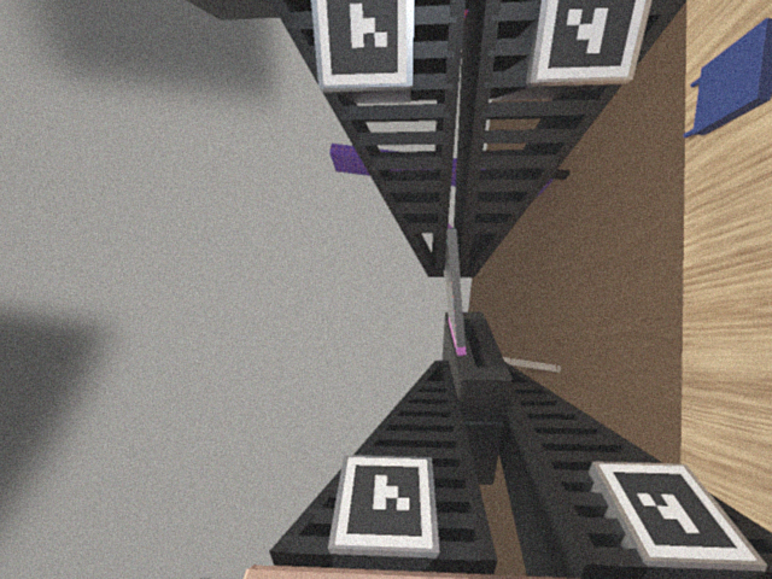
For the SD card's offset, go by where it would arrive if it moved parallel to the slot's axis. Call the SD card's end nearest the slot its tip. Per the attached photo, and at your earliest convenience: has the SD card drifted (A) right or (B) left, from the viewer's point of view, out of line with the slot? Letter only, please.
B
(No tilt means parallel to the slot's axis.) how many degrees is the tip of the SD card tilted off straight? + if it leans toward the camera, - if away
+7.8°
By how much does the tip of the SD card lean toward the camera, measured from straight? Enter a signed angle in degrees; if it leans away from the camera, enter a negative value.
7.8°
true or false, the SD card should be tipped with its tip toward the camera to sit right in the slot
false
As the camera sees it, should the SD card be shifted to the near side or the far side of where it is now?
the far side
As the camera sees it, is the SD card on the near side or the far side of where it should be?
the near side
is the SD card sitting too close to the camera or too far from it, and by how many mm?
too close to the camera, 2.3 mm
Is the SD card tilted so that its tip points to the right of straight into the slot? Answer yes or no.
yes
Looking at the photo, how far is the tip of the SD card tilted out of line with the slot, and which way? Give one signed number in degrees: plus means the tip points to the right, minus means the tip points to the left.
8.8°
